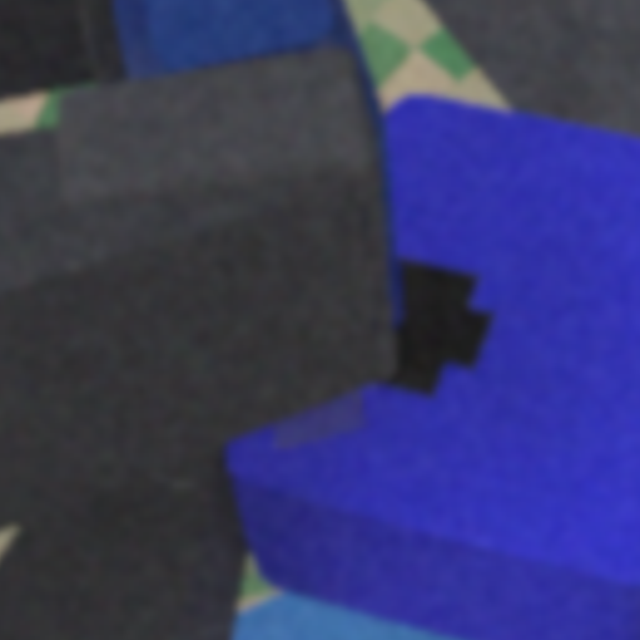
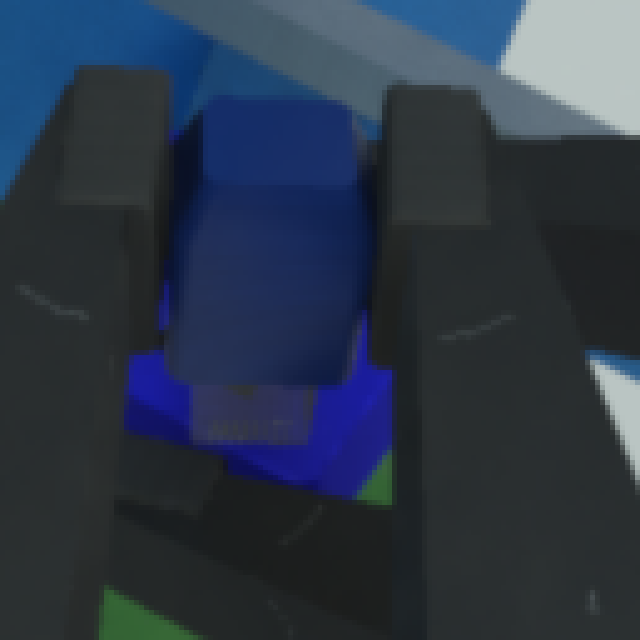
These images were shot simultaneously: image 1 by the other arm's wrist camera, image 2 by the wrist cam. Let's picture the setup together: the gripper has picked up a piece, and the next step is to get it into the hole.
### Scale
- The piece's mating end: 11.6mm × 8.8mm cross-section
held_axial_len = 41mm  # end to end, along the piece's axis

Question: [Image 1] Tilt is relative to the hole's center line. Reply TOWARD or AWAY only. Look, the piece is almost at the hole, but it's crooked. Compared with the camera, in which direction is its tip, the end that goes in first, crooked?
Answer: AWAY
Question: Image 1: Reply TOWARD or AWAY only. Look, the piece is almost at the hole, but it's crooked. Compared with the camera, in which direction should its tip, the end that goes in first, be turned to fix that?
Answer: TOWARD
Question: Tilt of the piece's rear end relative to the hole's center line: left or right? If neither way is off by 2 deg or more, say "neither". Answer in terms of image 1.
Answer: neither
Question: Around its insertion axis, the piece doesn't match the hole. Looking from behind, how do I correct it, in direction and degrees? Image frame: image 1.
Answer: Clockwise by 34°
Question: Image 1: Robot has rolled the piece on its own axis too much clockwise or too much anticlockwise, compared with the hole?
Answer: anticlockwise
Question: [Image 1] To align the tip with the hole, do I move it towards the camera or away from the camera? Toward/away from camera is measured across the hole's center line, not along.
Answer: Away
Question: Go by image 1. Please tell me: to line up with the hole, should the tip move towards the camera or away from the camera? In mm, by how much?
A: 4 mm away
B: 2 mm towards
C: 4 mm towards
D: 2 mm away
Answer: A
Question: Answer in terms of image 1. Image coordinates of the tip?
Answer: (303, 376)
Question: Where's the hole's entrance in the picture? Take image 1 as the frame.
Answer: (412, 324)
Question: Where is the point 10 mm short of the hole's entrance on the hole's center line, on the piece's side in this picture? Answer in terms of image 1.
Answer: (407, 241)
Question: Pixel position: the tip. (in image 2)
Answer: (247, 416)
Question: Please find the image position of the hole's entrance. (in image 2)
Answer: (217, 348)
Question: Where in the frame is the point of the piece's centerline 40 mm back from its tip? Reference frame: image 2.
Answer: (279, 146)
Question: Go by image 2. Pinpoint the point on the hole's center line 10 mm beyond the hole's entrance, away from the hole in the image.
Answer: (218, 287)
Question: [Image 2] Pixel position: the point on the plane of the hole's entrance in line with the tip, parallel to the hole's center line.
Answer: (247, 421)
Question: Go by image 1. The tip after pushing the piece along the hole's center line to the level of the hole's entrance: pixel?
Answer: (304, 381)
